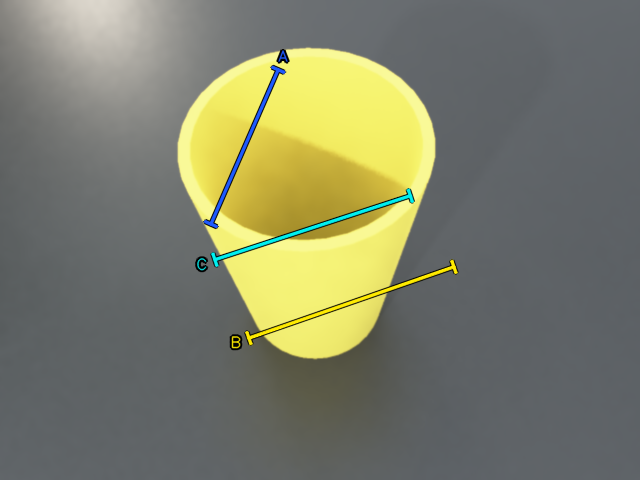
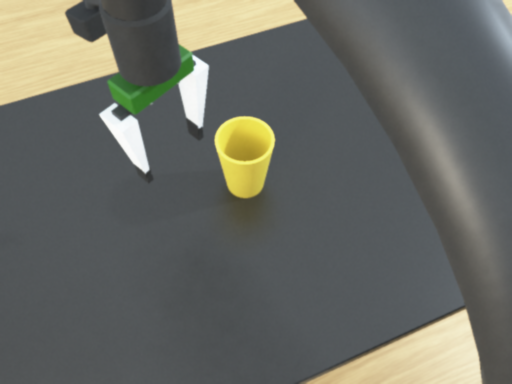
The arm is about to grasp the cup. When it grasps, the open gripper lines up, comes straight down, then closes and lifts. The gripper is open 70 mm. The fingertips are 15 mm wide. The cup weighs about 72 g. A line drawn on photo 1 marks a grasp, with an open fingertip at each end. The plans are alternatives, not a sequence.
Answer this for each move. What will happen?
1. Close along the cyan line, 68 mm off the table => A finger hits the cup on the way in.
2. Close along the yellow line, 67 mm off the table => It slips out as the fingers close.
